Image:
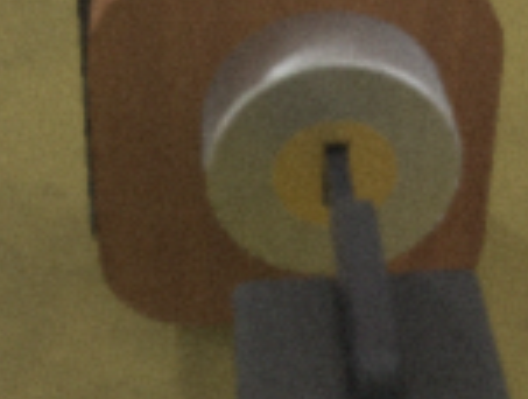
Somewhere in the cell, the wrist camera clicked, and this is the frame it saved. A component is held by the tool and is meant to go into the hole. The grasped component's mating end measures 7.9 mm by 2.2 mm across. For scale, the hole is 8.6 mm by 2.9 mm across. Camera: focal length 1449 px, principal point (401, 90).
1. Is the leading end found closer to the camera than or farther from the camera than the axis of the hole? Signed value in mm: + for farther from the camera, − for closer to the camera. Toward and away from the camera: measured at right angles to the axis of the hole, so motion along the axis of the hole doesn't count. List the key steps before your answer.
Leading end at (335, 168), hole at (335, 173)
Gap along the axis ≈ 0.2 mm
Pushed straight in, it lands at (335, 167)
Its miss has a component of 6.0 px closer to the camera
Scale that way ≈ 7.5 px/mm
Offset = 6.0 / 7.5 = 0.8 mm
So: -0.8
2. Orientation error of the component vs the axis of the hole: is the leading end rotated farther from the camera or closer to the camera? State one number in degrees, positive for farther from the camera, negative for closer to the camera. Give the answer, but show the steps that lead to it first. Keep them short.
If it were straight, the component would be seen about 34° from end-on
It's seen about 34° from end-on
Its rear end leans 34 - 34 = 0°
So: 0
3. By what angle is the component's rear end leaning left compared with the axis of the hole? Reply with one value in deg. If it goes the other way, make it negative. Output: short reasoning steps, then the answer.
Leading end at (335, 168)
30 mm back along its center line: (361, 345)
If it were straight, that would be at (369, 345)
The difference has a component of 7.6 px left
At about 10.78 px/mm, that's 7.6 / 10.78 = 0.7 mm
Its rear end leans asin(0.7 / 30) = 1° that way, so its leading end points right
So: 1
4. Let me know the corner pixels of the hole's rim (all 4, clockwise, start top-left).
(323, 141), (350, 140), (347, 205), (321, 206)
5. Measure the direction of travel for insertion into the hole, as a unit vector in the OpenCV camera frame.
[-0.14, -0.50, 0.85]
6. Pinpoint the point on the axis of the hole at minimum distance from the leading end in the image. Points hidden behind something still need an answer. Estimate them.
(335, 174)
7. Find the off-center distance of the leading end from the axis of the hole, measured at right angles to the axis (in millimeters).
0.8 mm
